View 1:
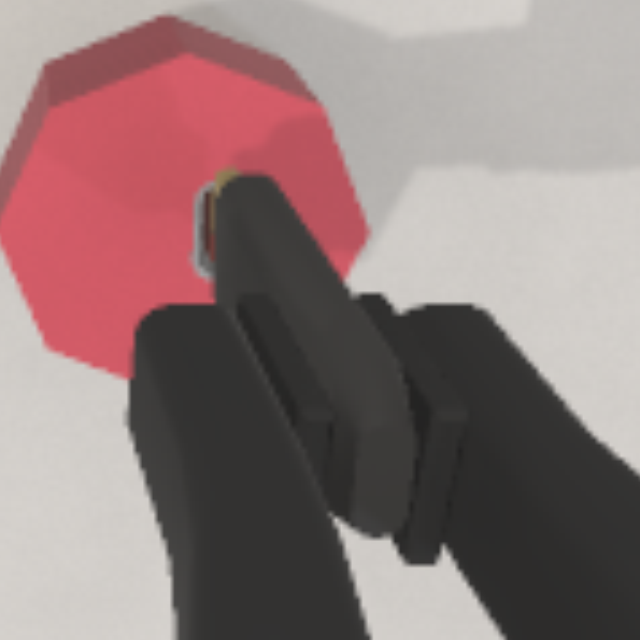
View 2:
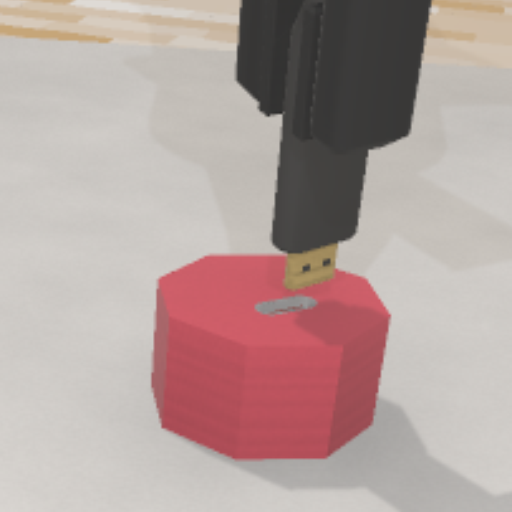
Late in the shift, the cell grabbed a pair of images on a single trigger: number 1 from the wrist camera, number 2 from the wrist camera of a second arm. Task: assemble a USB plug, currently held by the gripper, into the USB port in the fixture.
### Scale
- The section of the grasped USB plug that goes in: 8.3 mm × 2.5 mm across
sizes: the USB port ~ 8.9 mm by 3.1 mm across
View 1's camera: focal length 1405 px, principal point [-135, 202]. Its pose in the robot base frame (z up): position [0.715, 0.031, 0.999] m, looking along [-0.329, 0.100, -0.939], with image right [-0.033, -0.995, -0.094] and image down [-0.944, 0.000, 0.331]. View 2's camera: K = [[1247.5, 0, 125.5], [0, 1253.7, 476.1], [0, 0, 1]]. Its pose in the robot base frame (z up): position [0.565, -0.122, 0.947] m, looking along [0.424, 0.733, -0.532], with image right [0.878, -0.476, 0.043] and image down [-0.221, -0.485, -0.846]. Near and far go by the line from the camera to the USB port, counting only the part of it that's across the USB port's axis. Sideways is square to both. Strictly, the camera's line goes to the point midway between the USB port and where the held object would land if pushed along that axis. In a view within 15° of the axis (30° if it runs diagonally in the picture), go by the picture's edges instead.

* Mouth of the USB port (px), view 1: [216, 230]
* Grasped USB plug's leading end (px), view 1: [225, 208]
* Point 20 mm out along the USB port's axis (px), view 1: [251, 316]
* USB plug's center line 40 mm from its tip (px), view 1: [369, 457]
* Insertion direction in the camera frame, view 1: [0.09, -0.33, 0.94]
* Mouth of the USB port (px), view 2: [286, 305]
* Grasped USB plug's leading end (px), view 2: [308, 281]
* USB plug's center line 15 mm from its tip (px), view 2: [320, 186]
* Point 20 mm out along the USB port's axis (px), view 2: [302, 170]
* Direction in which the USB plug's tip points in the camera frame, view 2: [-0.01, 0.78, 0.63]
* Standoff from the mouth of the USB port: 3.2 mm
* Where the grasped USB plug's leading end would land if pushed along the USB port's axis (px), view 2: [306, 302]
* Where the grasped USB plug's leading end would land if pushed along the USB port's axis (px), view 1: [220, 196]
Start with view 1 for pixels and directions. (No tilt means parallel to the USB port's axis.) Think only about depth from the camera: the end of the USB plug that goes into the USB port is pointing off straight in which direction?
Toward the camera
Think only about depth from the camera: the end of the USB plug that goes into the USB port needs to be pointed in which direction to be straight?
Away from the camera
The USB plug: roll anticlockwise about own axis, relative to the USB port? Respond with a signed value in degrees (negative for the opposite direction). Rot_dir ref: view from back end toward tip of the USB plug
1
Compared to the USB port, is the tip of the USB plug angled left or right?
Left.
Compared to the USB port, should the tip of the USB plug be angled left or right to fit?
Right.
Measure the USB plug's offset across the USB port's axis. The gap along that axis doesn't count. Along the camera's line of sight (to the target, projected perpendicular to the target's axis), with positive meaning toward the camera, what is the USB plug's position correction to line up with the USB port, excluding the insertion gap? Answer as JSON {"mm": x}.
{"mm": -3.1}
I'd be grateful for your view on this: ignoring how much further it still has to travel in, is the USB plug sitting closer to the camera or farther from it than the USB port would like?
closer
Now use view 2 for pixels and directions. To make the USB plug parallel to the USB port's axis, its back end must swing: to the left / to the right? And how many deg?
Right, 1 degree
